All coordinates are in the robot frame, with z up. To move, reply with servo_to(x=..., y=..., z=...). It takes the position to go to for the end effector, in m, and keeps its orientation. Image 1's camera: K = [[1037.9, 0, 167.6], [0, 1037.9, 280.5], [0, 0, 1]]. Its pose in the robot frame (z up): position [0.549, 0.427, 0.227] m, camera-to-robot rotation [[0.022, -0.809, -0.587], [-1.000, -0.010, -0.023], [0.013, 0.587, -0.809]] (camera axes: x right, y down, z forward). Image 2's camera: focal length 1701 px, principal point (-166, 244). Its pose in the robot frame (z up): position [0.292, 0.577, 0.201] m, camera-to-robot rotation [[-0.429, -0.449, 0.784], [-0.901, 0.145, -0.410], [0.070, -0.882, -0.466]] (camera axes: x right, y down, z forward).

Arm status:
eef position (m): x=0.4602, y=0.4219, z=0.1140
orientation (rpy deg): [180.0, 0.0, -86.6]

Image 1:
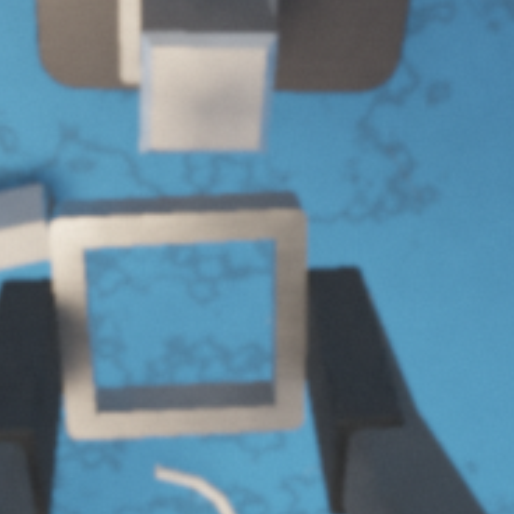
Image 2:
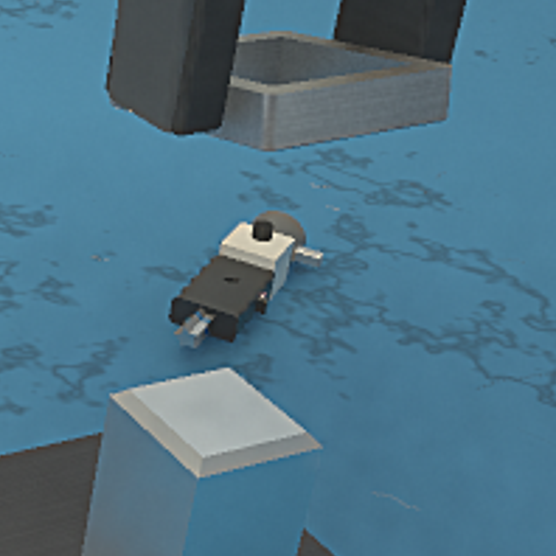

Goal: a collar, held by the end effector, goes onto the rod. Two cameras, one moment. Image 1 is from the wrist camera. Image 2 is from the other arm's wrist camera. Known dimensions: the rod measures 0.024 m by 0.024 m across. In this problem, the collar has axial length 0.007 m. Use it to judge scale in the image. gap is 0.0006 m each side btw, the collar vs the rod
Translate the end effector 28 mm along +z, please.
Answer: servo_to(x=0.4602, y=0.4219, z=0.1420)
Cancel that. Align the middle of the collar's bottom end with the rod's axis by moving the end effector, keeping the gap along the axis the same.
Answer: servo_to(x=0.4655, y=0.4161, z=0.1140)
